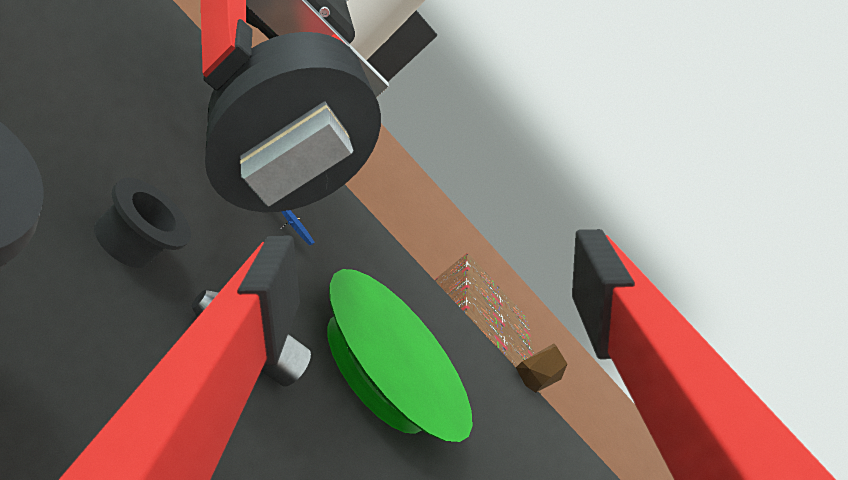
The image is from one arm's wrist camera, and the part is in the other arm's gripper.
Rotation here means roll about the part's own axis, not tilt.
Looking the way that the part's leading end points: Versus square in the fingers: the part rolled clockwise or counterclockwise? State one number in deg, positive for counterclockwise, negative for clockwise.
11

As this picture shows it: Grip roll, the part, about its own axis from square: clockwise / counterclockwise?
Clockwise
